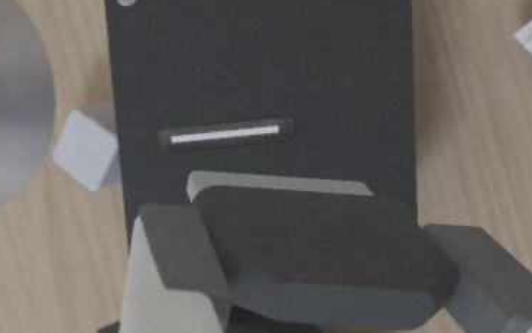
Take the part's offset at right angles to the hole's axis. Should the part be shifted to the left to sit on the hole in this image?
Yes

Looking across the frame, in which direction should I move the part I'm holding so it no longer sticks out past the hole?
To the left.

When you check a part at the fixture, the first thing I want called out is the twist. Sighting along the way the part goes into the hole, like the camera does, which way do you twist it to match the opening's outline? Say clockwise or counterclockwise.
counterclockwise

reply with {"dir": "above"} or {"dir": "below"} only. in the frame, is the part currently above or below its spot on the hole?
{"dir": "below"}

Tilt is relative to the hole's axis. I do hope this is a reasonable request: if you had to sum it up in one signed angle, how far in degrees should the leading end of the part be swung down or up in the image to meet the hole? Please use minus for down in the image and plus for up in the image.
-18°

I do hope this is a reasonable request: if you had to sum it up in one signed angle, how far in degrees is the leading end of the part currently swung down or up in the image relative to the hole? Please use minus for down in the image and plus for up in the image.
+18°

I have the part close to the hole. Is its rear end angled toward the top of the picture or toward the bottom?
Bottom

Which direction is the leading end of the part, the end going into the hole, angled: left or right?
left
